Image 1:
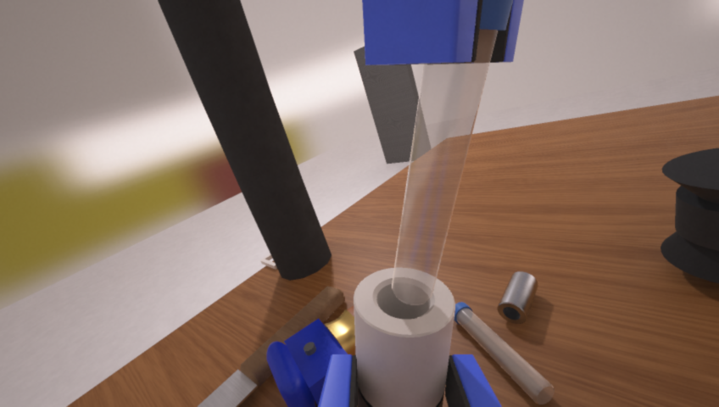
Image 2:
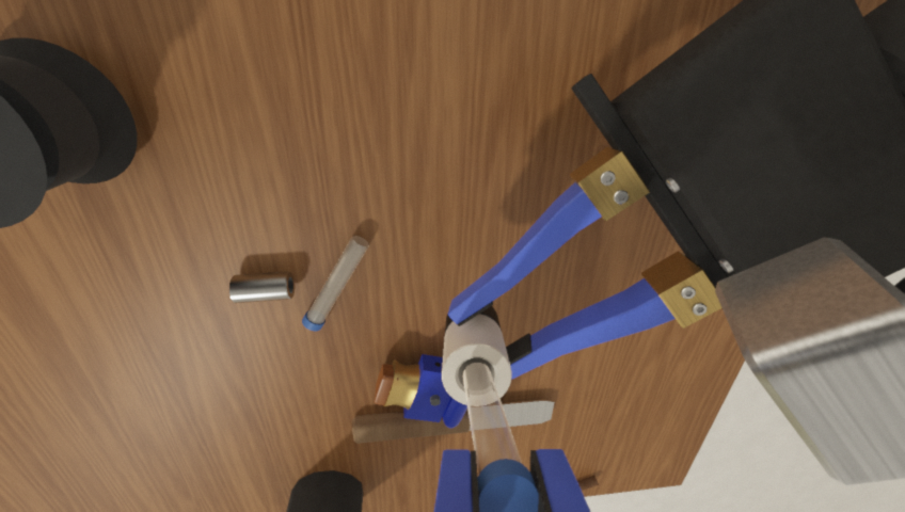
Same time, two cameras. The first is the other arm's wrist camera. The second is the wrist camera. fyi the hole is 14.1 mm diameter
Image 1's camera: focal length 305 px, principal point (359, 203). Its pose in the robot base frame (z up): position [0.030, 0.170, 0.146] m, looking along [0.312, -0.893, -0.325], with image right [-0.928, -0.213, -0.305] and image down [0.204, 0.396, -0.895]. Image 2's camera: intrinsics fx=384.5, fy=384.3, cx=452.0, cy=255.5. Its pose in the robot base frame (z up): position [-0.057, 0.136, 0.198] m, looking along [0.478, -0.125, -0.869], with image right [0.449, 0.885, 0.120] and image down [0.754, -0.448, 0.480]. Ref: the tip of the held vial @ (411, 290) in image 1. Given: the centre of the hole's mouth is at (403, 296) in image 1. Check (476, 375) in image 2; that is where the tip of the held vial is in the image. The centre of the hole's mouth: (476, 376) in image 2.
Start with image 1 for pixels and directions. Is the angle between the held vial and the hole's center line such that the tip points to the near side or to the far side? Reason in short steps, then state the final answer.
If it were straight, the held vial would be seen about 51° from end-on
It's seen about 44° from end-on
Its back end leans 51 - 44 = 7° to the near side, so its tip points to the far side
Answer: far side
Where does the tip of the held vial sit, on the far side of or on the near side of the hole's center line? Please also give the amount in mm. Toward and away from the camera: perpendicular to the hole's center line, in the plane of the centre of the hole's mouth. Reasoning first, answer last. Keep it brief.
Image 1: tip at (411, 290), hole at (403, 296)
Image 2: tip at (476, 375), hole at (476, 376)
Let g be the gap along the axis, d the offset away from image 1's camera, and s the offset to the right in image 1
s ≈ 2.0 mm
In image 1 it looks 1.5 mm out along the axis: 0.76 g + 0.65 d - 0.01 s = 1.5
In image 2 it looks 0.1 mm across the axis (right is positive): -0.91 d - 0.42 s = 0.1
Solving: g = 2.9 mm, d = -1.0 mm
Answer: 1.0 mm to the near side
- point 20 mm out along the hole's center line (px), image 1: (406, 229)
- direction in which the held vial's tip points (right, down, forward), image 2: [-0.04, -0.10, 0.99]
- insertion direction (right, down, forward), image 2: [0.02, -0.24, 0.97]
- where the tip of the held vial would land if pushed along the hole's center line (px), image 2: (476, 370)
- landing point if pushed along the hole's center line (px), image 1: (411, 299)
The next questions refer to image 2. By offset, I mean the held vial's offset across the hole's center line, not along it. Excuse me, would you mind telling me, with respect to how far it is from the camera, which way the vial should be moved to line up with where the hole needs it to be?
Farther from the camera
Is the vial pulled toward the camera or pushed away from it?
pulled
